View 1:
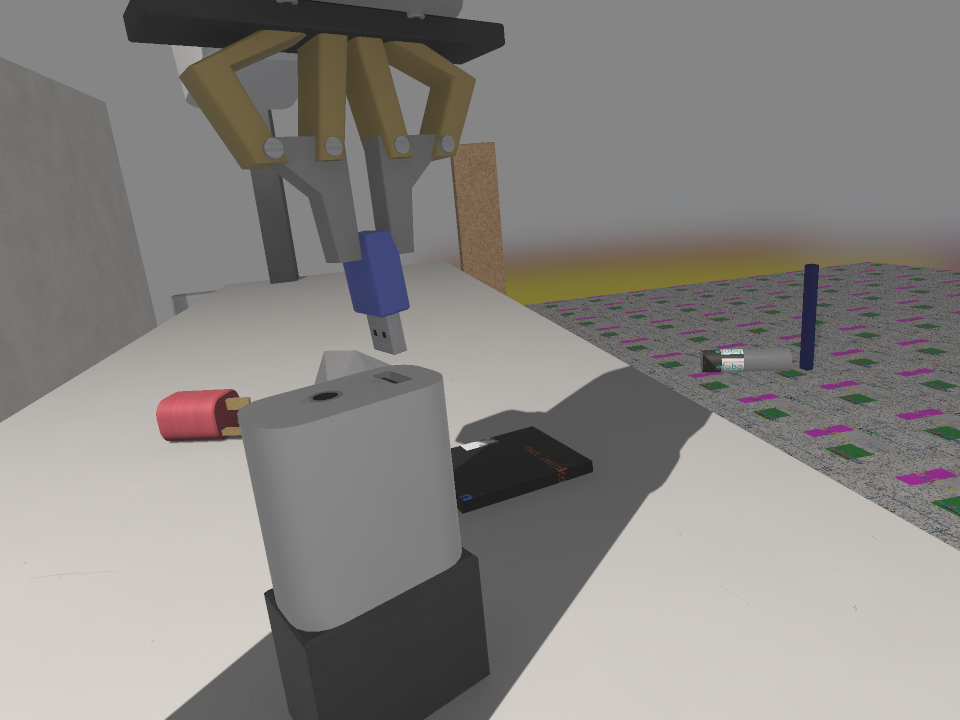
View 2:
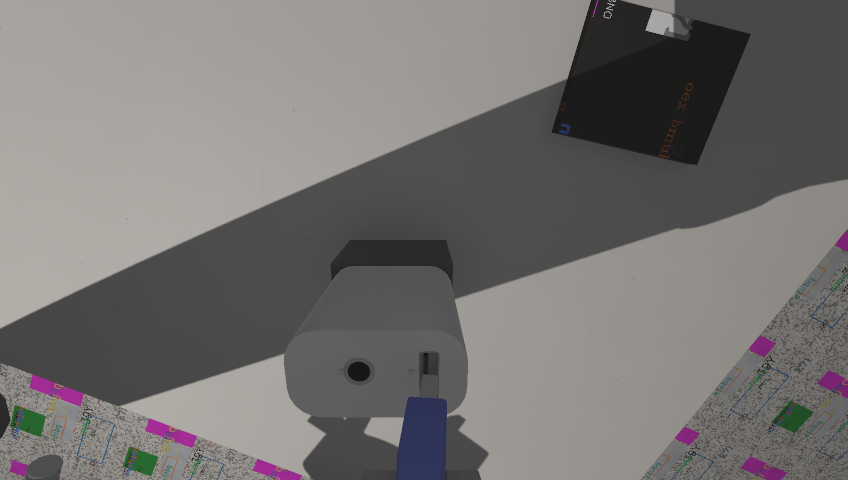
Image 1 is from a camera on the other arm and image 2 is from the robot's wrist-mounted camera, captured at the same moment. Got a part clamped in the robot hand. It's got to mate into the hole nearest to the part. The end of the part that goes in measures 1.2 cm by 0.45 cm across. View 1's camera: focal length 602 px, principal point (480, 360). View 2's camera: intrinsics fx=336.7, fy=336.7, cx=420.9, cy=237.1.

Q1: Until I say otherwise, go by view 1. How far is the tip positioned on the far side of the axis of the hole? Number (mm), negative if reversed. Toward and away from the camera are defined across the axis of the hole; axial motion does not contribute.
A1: -0.5
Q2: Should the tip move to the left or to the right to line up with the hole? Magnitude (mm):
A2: 0.5 mm left
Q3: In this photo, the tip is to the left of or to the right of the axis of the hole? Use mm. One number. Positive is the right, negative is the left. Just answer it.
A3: 0.5
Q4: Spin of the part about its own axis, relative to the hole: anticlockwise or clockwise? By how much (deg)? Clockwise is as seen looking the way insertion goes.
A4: 0°
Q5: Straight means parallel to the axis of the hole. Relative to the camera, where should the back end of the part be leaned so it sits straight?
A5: Away from the camera
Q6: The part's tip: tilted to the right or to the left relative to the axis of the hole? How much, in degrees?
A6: 5° right
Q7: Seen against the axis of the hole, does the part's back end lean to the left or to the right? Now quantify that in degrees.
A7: 5° left
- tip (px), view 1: (390, 350)
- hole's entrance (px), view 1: (392, 377)
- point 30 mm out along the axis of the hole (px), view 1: (378, 276)
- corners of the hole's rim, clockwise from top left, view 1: (374, 375), (389, 371), (411, 379), (395, 383)
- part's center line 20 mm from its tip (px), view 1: (375, 283)
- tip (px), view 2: (430, 392)
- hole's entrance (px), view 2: (429, 371)
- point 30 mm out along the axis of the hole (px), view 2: (432, 458)
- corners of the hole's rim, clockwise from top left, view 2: (420, 353), (437, 353), (437, 389), (420, 389)
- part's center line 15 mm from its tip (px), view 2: (426, 436)
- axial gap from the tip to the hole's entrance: 8.5 mm
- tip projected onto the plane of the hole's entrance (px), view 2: (429, 373)
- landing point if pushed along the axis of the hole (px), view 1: (394, 377)
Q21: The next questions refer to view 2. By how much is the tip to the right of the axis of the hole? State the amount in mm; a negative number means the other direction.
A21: 0.2
